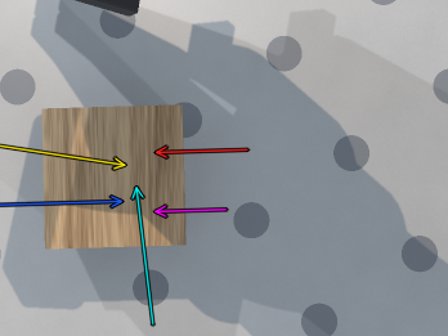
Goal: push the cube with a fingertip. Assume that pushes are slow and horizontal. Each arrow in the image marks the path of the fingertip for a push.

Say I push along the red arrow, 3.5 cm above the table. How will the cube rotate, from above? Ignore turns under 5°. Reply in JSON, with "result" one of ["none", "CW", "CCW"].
{"result": "CCW"}
